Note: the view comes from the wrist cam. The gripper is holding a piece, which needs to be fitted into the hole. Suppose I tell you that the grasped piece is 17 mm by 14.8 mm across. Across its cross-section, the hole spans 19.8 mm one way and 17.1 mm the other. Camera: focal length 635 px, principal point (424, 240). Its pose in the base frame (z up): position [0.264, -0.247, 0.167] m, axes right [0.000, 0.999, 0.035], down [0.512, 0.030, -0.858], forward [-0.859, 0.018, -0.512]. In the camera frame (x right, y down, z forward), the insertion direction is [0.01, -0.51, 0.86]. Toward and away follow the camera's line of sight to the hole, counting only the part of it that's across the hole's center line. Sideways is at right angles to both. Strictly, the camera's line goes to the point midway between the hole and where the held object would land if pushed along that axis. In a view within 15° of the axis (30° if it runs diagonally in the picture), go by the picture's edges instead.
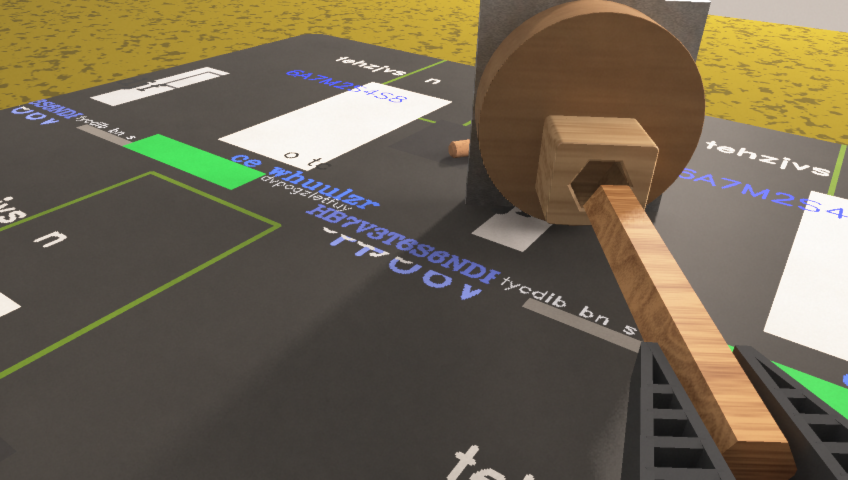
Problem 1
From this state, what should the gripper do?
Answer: It's lined up and straight, so guide it straight in.
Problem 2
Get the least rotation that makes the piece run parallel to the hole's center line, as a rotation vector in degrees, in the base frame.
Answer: [0, 0, 0]
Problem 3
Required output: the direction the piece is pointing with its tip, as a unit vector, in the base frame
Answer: [-1.00, 0.01, 0.00]
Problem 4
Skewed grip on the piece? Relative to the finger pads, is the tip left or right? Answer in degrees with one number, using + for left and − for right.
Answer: 0
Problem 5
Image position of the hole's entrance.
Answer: (600, 186)
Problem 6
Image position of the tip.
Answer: (610, 206)
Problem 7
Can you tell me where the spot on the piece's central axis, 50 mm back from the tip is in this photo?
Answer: (661, 303)
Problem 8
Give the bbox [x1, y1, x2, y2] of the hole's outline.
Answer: [571, 162, 629, 209]
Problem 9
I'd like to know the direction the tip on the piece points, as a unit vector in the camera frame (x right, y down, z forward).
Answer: [0.01, -0.51, 0.86]
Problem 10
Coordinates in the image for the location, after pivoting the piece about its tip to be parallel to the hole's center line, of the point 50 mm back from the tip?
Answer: (660, 303)
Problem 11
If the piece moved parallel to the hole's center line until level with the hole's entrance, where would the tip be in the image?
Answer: (600, 186)
